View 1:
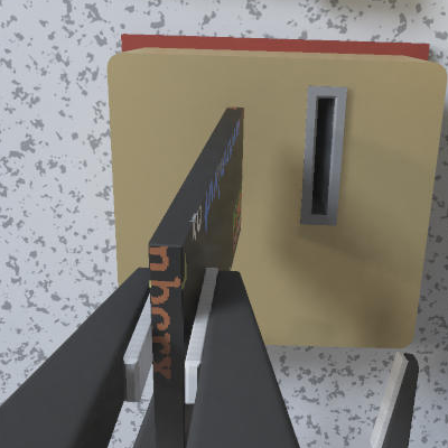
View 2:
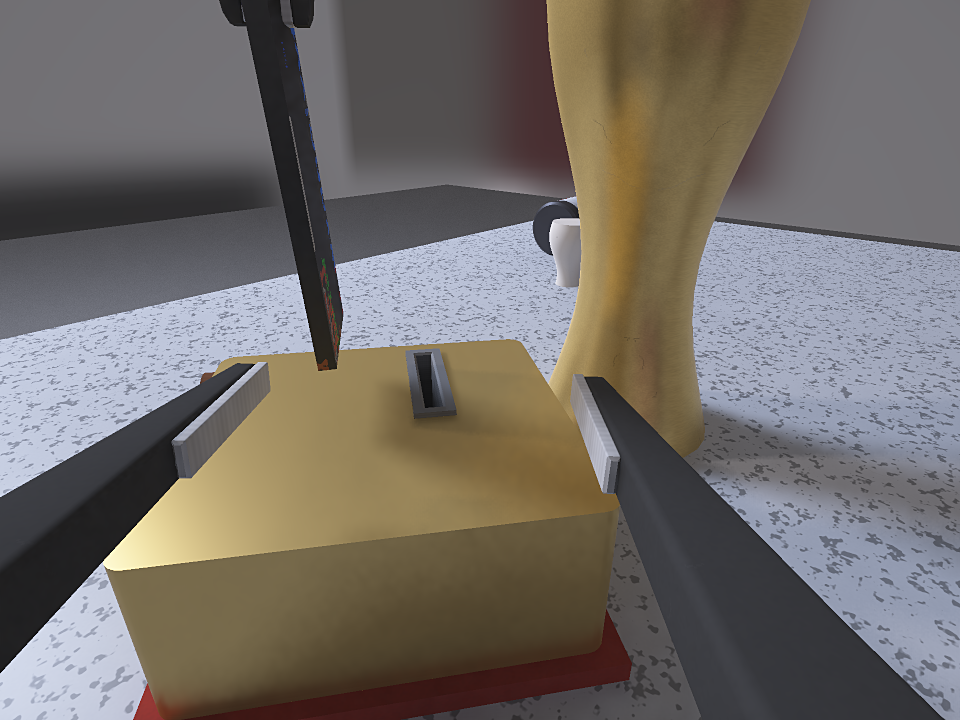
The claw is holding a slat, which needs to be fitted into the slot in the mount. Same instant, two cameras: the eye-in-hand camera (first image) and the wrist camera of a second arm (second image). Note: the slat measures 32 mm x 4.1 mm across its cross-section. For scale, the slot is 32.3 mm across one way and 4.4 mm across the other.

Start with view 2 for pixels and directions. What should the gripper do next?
Tilt the slat's back end 3° right and 3° to the far side, pivoting on its leading end. Shift the slat 23.8 mm right and 0.7 mm to the far side. Then slide it straight in.
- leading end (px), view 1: (234, 170)
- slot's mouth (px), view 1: (323, 158)
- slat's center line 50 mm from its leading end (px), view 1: (208, 245)
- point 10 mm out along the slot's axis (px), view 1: (326, 166)
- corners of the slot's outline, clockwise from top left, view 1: (318, 98), (335, 98), (327, 215), (311, 215)
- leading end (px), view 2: (332, 340)
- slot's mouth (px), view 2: (428, 377)
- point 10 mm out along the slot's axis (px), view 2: (426, 342)
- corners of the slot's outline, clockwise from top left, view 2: (415, 353), (430, 352), (443, 405), (425, 406)
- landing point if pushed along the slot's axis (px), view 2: (337, 385)
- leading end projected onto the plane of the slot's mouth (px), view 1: (236, 159)
